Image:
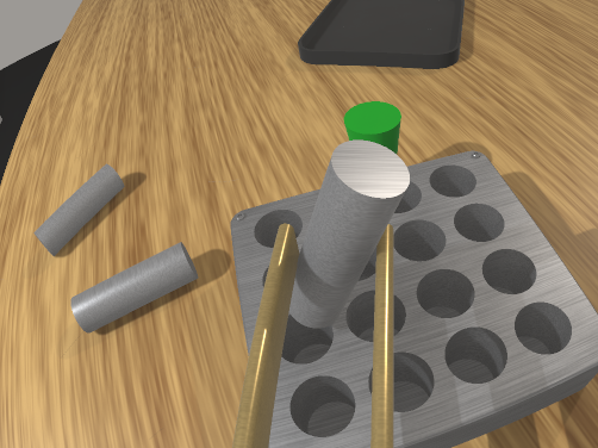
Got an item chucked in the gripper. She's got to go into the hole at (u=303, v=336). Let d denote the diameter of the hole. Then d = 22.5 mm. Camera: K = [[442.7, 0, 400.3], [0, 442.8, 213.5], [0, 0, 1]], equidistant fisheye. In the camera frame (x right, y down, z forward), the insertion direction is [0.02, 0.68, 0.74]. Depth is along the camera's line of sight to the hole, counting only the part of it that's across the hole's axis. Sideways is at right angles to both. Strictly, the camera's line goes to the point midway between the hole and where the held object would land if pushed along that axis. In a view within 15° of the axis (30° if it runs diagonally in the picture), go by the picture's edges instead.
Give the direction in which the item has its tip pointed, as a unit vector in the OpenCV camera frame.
[-0.35, 0.64, 0.68]

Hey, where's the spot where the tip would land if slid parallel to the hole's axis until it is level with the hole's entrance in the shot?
(318, 313)

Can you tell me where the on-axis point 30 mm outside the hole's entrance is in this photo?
(284, 293)

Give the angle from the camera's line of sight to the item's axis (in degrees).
32°

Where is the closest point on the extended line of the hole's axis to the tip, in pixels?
(298, 326)

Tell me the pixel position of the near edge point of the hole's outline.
(313, 361)

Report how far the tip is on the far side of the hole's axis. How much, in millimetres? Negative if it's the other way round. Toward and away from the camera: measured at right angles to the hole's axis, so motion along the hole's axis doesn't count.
7

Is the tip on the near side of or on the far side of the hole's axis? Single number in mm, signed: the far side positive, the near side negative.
7

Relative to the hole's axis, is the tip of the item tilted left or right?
Left

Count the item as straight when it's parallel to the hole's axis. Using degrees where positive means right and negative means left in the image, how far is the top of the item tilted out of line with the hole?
20°

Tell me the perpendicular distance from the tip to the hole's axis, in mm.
11 mm

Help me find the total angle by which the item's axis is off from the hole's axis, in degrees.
22°
